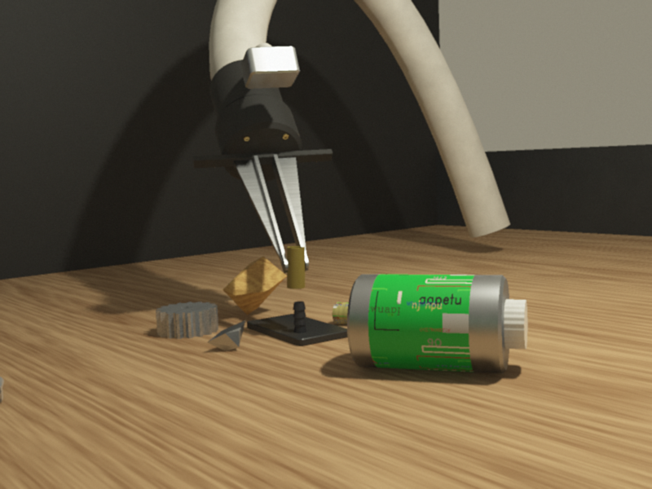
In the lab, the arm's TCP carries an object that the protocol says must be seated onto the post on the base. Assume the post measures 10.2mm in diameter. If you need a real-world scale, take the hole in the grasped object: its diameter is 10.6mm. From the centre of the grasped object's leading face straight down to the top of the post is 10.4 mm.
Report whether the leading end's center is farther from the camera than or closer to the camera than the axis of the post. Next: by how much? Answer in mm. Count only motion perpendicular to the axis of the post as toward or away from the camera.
Hard to tell from this view: somewhere between 1.0 mm farther and 19.0 mm farther. I'd look again from closer, or from another side.
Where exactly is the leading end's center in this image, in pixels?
[295, 287]
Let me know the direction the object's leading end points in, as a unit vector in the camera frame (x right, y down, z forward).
[0.00, 1.00, 0.09]
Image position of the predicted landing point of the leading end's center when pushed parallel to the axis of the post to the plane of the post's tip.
[296, 300]
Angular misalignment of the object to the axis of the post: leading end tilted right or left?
Left
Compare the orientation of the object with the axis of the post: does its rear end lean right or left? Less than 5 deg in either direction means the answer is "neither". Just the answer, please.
neither
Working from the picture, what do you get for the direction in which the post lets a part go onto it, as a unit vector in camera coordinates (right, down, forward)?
[0.04, 0.99, 0.10]
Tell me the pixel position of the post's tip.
[298, 302]
